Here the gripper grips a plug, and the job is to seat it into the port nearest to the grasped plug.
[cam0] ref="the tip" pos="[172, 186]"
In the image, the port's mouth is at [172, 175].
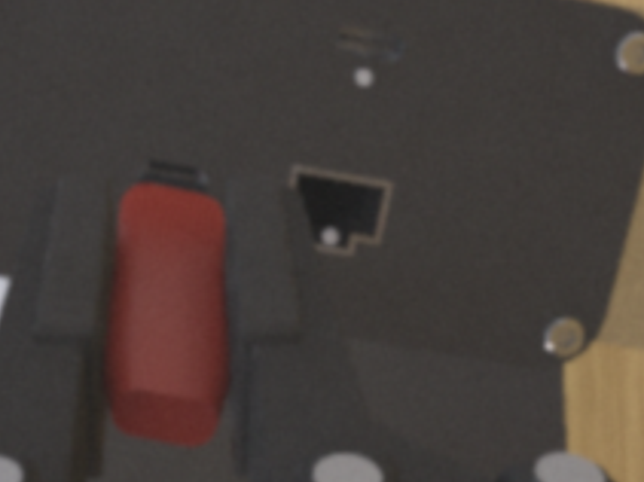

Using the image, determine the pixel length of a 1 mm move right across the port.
7.5
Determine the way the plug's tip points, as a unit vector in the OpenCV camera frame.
[-0.02, -0.47, 0.88]
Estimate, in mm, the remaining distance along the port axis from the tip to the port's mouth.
Can't tell exactly when looking along the axis: roughly 11 to 29 mm. A side view would settle it.
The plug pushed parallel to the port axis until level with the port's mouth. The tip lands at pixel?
[173, 159]
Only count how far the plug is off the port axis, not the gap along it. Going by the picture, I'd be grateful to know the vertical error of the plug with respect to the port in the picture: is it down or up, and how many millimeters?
Up, 2.2 mm
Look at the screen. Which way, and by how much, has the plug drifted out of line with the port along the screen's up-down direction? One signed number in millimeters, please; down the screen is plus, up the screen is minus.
-2.2 mm
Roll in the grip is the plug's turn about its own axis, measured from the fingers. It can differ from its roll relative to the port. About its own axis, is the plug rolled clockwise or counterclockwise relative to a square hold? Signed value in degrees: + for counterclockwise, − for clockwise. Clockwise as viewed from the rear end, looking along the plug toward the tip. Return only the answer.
-13
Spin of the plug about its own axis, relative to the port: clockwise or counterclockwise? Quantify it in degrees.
3° clockwise
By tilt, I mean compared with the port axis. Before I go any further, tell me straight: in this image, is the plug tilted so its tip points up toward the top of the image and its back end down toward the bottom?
Yes
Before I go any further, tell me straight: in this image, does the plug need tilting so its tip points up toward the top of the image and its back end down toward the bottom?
No
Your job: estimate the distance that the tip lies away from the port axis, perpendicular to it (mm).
2.2
